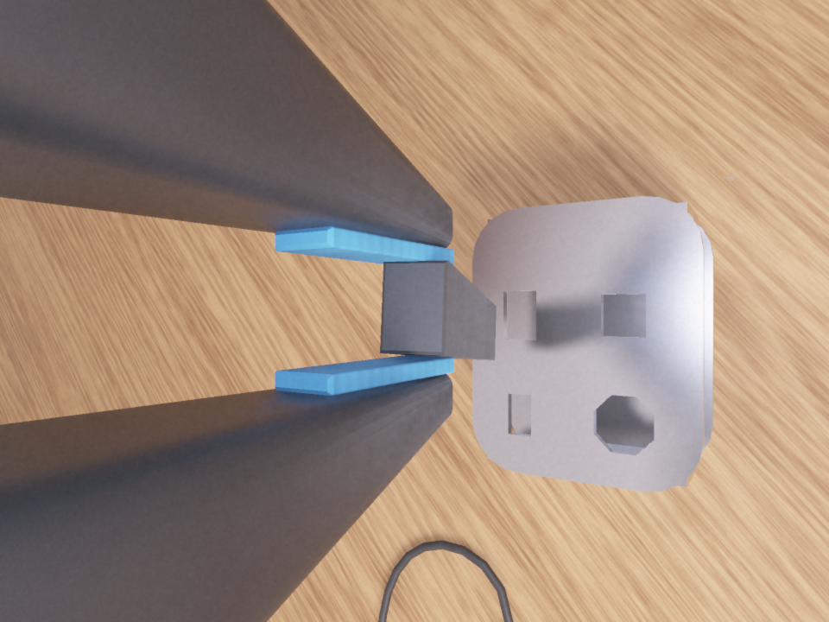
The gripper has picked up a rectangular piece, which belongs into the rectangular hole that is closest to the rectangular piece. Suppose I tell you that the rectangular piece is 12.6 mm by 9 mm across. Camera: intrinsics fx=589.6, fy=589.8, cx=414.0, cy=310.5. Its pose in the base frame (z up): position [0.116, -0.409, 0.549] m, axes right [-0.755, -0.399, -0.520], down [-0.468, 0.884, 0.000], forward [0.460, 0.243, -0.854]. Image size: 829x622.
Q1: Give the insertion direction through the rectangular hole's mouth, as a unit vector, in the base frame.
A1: [0.00, 0.00, -1.00]
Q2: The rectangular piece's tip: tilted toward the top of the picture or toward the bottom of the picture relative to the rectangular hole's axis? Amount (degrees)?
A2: down, 4 degrees
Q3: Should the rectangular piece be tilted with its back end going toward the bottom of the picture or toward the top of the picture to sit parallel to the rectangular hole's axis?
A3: down
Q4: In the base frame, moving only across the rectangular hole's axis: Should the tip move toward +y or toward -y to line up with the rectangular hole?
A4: -y
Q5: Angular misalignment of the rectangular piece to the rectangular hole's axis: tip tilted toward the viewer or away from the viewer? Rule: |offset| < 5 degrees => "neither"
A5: away
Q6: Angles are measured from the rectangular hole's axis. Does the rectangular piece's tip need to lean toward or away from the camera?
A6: It needs to lean toward the camera.
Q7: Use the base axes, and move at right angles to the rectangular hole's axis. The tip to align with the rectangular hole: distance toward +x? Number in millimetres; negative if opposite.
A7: 0
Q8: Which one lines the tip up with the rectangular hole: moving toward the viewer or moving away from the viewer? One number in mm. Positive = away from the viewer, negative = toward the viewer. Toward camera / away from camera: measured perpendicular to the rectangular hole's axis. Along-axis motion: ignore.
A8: -3
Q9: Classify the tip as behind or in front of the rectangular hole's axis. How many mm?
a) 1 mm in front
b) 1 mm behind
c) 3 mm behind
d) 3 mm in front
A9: c
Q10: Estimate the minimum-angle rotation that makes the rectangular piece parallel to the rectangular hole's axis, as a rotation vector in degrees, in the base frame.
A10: [-13, 13, 0]
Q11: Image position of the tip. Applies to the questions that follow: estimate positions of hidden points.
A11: (476, 332)
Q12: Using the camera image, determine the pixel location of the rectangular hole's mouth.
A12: (519, 315)
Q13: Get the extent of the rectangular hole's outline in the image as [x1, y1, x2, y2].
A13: [503, 290, 536, 339]
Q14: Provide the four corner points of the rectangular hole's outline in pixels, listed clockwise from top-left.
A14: (503, 291), (536, 290), (536, 339), (503, 339)
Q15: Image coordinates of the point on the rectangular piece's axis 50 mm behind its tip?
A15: (432, 314)
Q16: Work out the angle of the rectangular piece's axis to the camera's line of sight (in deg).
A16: 8 degrees
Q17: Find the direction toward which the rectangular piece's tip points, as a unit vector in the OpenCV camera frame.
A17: [0.24, 0.09, 0.97]
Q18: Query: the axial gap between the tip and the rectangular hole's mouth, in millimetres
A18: 22 mm
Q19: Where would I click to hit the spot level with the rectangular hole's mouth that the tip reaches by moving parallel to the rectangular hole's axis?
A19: (511, 330)
